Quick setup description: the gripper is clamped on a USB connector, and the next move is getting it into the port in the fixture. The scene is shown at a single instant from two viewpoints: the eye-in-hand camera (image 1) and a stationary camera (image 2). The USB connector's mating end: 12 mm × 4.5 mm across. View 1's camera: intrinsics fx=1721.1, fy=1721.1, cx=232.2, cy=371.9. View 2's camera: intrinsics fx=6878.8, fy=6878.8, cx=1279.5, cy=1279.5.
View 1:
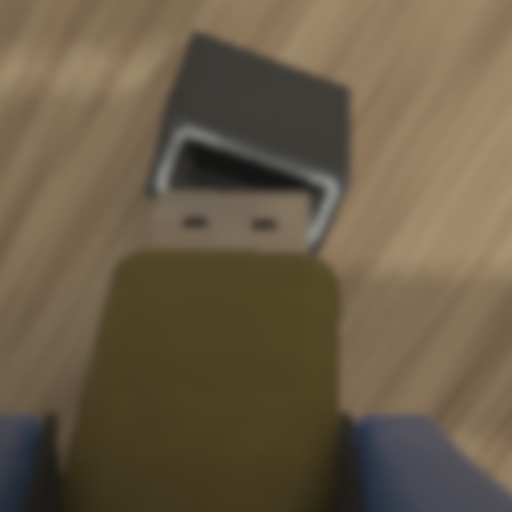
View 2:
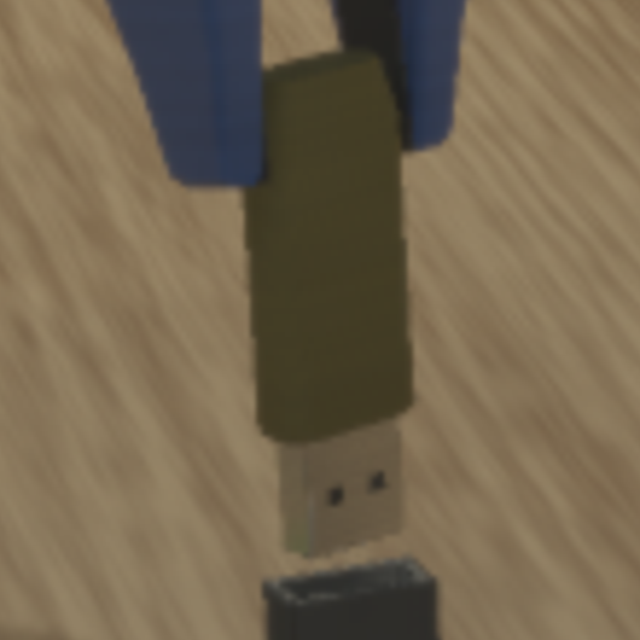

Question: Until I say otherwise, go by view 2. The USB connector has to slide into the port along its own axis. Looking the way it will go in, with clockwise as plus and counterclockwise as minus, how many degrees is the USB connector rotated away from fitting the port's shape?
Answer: -20.6°
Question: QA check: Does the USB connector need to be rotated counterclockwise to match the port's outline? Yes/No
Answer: No
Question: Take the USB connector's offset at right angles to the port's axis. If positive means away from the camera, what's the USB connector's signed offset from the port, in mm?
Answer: -0.8 mm
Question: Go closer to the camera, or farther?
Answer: Farther.
